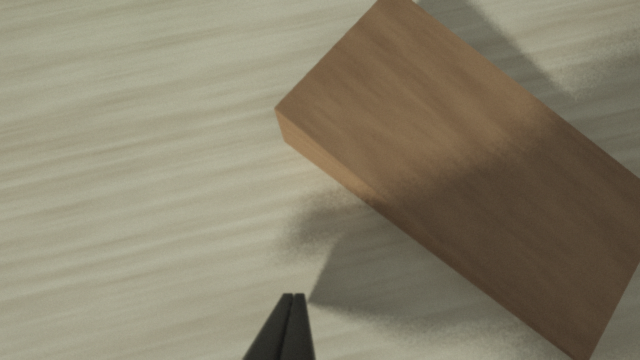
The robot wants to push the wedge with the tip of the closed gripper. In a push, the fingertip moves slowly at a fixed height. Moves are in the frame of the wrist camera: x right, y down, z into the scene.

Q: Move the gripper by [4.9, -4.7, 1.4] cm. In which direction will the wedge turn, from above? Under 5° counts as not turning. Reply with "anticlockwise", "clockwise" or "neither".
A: anticlockwise

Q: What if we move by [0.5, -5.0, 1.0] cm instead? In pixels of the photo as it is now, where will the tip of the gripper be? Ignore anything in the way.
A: [314, 133]

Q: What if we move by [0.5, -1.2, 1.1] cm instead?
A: [312, 254]
